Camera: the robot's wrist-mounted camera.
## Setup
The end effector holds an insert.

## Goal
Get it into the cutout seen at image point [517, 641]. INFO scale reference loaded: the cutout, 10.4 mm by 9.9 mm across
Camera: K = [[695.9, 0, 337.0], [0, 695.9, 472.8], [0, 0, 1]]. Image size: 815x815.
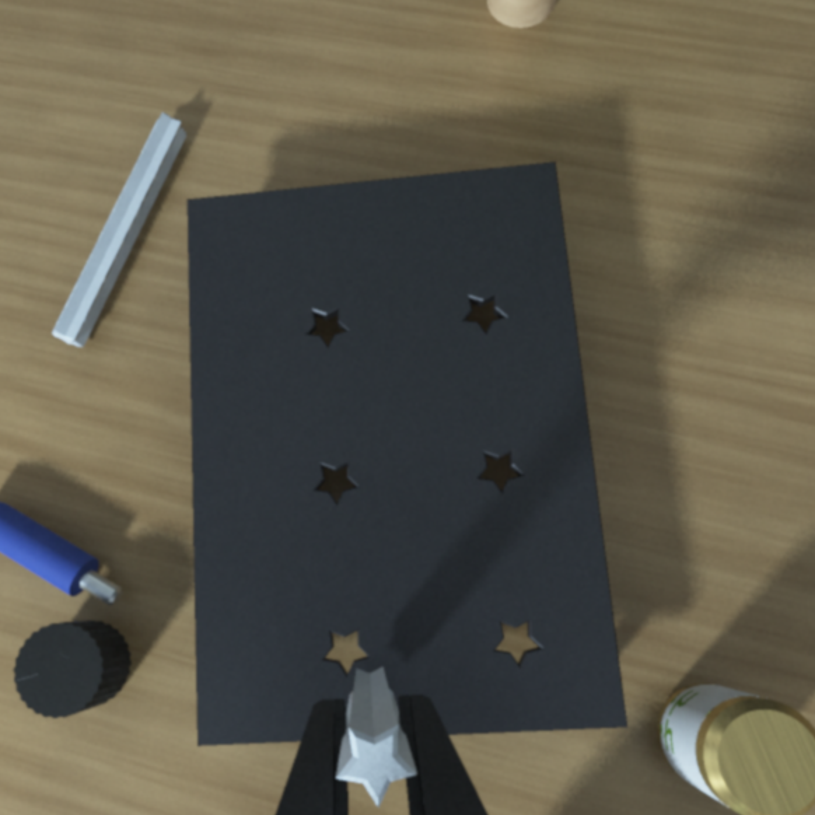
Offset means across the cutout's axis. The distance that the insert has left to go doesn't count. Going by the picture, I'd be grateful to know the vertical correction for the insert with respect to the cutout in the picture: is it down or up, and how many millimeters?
Up, 9.4 mm
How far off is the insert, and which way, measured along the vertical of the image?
9.4 mm toward the bottom
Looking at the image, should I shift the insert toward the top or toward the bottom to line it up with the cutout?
Shift it toward the top of the image.
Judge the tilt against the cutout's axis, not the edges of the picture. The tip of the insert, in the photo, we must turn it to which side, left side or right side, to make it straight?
right
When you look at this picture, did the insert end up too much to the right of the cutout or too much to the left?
left
